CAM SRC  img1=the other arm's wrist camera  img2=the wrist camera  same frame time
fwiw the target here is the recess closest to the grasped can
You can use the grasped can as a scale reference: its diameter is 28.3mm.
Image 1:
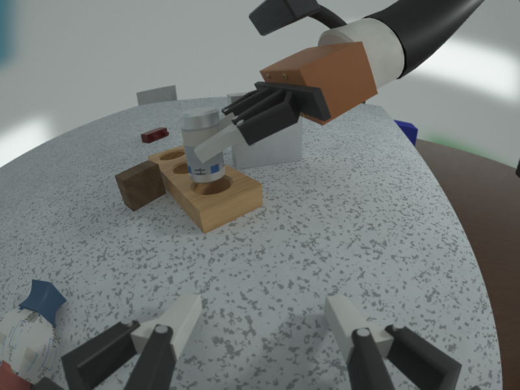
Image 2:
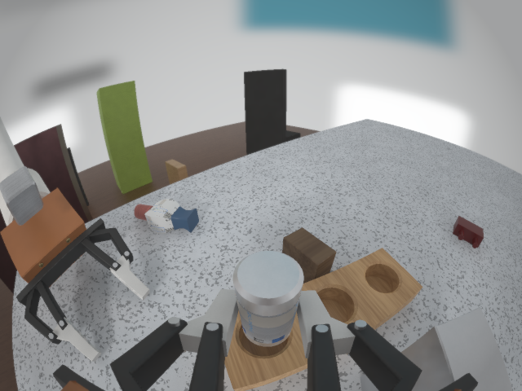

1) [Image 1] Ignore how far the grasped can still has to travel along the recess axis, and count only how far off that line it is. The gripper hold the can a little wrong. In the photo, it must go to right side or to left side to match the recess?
Right side
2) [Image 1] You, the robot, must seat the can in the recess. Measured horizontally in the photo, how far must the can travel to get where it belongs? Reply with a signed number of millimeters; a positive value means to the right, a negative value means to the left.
+2.1 mm
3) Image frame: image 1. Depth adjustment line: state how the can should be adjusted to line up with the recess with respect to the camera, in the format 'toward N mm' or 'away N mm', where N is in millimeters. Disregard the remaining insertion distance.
toward 1.8 mm
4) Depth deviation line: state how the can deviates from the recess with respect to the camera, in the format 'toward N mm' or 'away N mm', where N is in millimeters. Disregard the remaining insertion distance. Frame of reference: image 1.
away 1.8 mm
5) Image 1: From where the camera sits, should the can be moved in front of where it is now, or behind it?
in front
